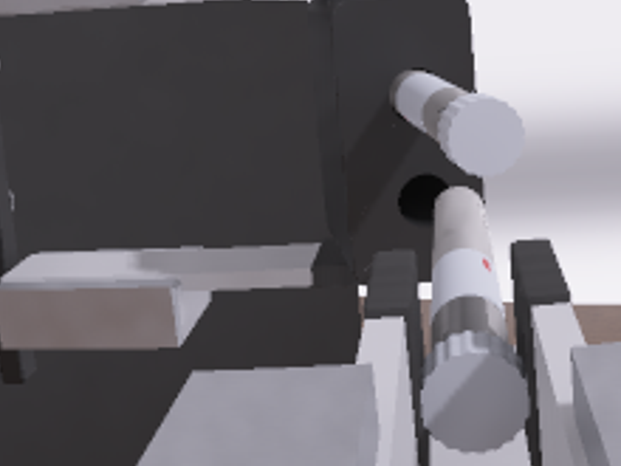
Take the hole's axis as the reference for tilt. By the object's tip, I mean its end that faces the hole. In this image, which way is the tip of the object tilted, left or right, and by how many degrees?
Right, 12 degrees
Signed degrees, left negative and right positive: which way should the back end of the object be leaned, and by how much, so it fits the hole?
+12°
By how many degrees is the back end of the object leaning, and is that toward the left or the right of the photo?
12°, toward the left.
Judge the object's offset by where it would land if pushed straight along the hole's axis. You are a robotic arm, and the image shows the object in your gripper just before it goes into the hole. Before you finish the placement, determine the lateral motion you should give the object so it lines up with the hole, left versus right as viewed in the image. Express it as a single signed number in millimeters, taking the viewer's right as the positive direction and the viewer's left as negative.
-4.0 mm
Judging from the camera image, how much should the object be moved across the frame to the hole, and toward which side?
4.0 mm toward the left
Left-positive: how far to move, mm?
4.0 mm
